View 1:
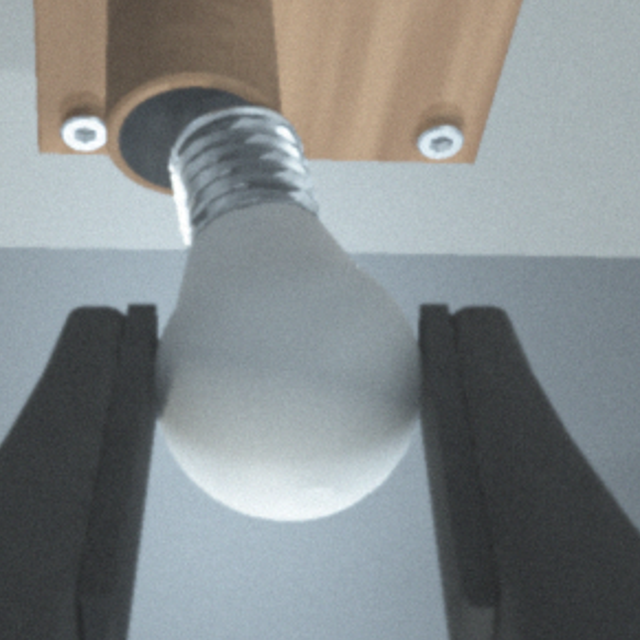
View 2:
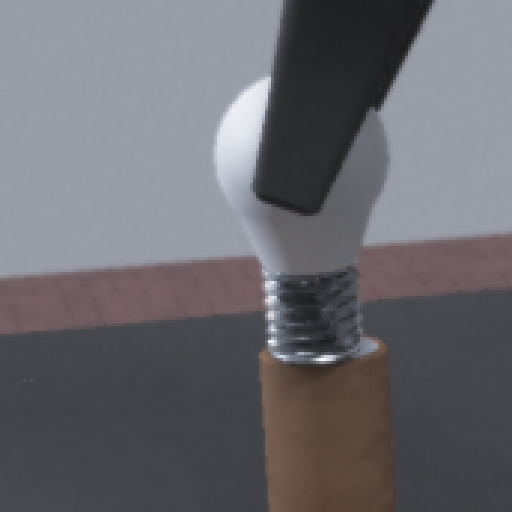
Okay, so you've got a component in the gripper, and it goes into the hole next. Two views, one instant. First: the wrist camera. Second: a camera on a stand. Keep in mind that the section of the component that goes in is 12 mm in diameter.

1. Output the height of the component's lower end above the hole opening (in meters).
0.0008 m
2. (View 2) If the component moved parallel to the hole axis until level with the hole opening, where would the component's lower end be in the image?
(316, 356)
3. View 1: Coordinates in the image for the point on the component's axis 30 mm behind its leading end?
(300, 433)
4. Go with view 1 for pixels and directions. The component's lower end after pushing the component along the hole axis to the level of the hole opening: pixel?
(234, 142)
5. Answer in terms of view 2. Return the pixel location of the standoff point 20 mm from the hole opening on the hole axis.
(314, 192)
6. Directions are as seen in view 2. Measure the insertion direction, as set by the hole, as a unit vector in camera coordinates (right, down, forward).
[0.04, 0.98, 0.21]
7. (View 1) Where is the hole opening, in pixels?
(194, 141)
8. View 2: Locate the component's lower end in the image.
(316, 349)
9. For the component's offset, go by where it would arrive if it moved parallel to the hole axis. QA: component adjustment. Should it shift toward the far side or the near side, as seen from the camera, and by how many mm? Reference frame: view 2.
Far side, 3.5 mm
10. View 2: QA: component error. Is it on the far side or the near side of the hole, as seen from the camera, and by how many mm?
Near side, 3.5 mm
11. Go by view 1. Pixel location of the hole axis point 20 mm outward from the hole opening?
(200, 322)
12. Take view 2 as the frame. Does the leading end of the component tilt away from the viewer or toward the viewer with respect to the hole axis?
Away
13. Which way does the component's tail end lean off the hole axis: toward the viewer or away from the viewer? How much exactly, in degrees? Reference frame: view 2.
Toward, 7°
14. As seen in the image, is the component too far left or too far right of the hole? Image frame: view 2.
Too far left
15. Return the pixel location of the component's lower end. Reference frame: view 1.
(234, 149)
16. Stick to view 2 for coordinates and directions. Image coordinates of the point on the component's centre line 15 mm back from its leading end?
(308, 235)
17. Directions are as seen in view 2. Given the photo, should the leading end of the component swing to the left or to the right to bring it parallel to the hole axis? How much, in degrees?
Left, 1°
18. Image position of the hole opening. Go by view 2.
(323, 349)
